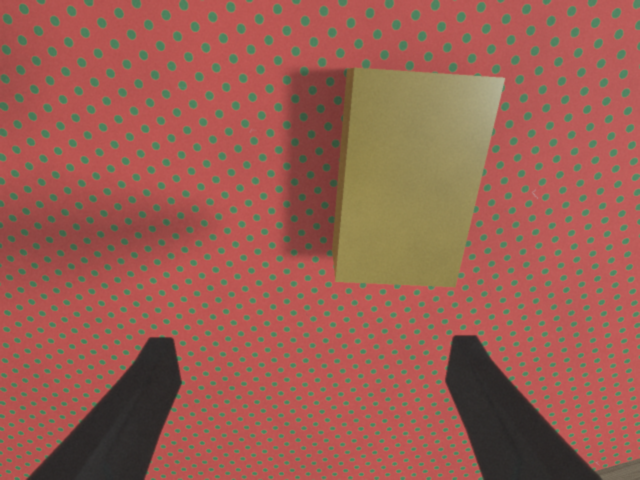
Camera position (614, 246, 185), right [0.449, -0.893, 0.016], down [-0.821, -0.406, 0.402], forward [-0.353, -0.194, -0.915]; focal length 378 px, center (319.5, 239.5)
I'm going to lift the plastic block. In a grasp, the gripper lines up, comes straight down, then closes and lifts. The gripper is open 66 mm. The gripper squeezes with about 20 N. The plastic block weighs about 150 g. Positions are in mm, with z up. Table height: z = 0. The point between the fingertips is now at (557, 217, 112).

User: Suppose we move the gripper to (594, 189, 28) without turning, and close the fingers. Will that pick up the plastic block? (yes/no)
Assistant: yes
